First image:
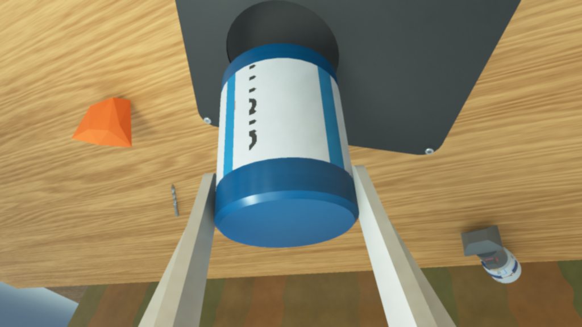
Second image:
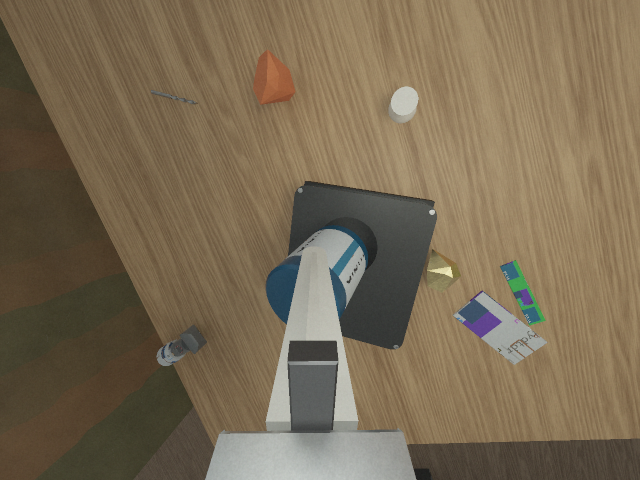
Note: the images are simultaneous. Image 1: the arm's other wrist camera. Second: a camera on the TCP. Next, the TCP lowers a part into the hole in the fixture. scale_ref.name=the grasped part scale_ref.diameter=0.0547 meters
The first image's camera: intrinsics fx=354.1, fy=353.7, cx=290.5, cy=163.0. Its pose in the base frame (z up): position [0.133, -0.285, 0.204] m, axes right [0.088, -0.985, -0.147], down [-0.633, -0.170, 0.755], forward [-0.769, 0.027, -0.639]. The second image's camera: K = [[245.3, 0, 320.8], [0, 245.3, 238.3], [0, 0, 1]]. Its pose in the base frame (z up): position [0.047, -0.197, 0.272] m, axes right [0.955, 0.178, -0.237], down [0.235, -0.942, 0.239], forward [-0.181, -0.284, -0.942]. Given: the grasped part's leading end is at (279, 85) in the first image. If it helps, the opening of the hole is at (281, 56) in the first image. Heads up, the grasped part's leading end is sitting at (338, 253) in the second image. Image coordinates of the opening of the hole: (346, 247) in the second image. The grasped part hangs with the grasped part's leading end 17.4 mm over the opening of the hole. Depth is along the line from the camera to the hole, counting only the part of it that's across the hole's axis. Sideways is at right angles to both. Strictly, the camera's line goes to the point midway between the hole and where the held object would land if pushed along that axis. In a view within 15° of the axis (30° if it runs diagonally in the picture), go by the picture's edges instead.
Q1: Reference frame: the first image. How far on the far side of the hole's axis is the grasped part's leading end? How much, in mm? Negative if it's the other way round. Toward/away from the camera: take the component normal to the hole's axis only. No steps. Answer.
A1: 4

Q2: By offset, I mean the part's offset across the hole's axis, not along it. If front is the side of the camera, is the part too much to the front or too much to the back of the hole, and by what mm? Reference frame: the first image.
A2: Too much to the back, 4 mm.
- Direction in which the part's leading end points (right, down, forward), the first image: [-0.06, -0.86, 0.51]
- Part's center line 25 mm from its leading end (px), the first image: (282, 127)
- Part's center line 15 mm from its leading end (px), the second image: (331, 261)
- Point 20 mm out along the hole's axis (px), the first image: (274, 80)
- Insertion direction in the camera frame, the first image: [0.15, -0.75, 0.64]

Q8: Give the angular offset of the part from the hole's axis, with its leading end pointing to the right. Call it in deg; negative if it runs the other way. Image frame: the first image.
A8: -14

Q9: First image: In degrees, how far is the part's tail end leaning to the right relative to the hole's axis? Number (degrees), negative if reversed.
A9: 14
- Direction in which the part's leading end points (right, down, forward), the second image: [0.41, -0.40, 0.82]
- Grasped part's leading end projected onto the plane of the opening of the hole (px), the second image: (341, 248)
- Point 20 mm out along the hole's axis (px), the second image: (343, 253)
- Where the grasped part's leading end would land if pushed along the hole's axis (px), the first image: (285, 65)

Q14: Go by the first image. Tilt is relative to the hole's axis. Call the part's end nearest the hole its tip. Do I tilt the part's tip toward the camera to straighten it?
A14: No.
